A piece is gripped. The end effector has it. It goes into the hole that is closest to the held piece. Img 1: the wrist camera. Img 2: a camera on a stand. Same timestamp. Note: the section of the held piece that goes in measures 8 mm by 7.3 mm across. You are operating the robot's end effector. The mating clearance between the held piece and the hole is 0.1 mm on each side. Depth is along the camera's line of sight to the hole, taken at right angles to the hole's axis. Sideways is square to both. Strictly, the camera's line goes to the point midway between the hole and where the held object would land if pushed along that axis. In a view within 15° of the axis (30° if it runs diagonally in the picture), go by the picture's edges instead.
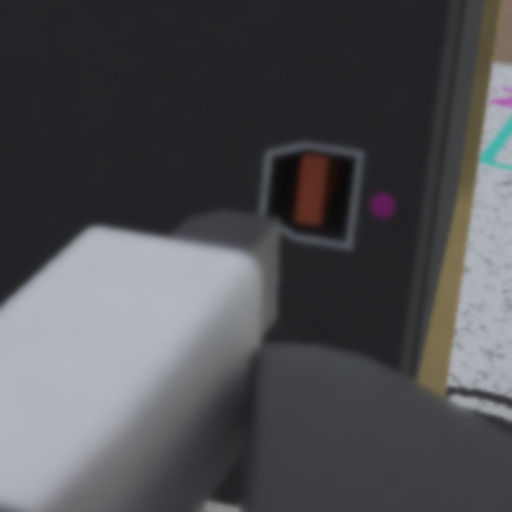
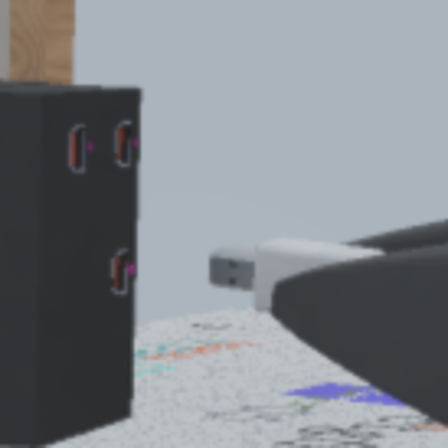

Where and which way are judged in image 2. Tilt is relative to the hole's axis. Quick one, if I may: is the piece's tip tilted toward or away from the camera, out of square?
Away
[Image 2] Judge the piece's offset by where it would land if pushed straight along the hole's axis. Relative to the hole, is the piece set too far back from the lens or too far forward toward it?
Too far forward toward the lens, 2.7 mm.
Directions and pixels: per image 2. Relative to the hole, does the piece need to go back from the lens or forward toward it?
Back from the lens, 2.7 mm.
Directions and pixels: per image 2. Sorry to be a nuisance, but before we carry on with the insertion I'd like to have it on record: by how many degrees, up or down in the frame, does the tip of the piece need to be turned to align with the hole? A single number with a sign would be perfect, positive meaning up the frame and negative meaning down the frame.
-4°
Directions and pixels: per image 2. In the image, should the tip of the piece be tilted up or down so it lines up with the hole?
down
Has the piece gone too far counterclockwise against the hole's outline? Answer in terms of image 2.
Yes
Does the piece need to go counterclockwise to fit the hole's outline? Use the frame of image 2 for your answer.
No
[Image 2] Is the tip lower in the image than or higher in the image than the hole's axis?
Higher
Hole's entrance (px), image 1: (309, 192)
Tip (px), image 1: (233, 259)
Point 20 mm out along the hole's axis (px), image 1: (267, 284)
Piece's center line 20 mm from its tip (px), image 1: (123, 385)
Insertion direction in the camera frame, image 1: [0.16, -0.23, 0.96]
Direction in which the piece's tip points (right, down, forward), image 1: [0.31, -0.26, 0.92]
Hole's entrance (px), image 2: (120, 272)
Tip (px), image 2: (216, 266)
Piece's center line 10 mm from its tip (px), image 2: (259, 272)
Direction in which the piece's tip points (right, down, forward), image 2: [-0.87, -0.16, 0.46]
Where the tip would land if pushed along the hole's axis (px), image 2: (116, 260)
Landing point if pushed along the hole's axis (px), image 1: (285, 160)
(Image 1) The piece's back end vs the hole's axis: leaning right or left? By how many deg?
7° left
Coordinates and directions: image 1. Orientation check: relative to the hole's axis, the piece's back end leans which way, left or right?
Left
